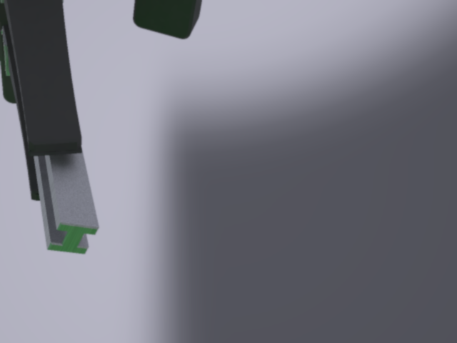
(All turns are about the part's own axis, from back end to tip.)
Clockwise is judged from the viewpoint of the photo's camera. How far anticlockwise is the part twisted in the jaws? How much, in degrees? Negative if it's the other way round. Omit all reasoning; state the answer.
-20
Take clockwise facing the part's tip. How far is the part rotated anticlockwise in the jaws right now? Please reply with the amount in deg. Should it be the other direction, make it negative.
-20
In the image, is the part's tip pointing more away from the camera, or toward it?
Toward
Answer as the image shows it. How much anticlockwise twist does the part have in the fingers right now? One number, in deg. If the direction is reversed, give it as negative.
-20
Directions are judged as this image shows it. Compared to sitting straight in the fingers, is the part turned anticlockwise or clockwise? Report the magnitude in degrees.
20 degrees clockwise
